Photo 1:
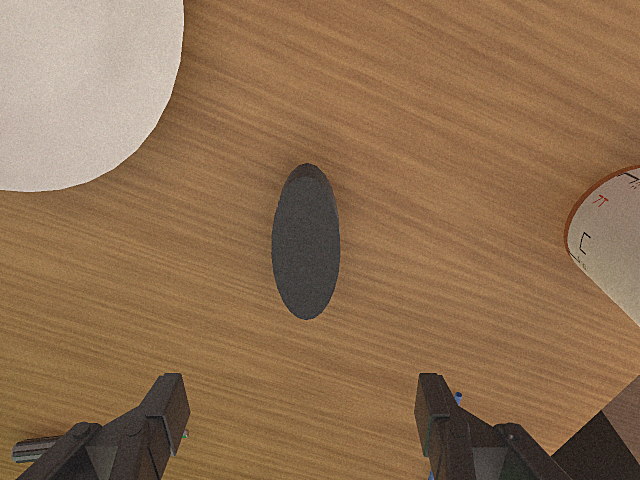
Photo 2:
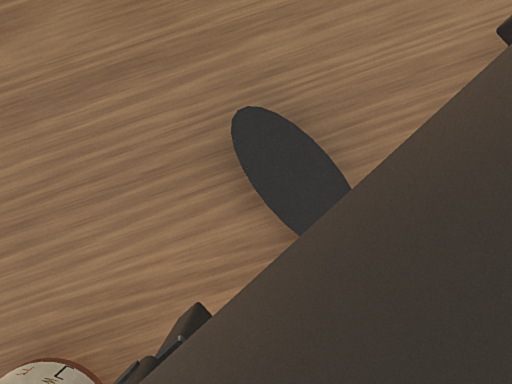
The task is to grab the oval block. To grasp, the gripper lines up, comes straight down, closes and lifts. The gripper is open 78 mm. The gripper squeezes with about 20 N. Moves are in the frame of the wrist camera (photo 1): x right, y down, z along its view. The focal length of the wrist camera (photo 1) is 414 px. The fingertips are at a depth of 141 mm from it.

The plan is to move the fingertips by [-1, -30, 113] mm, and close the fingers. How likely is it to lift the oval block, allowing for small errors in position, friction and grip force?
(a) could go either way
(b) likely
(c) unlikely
b

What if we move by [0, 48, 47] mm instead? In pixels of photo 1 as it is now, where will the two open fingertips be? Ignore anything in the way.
[219, 460] and [391, 461]

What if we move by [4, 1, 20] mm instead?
[213, 378] and [414, 378]

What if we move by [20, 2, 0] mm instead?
[245, 400] and [475, 400]
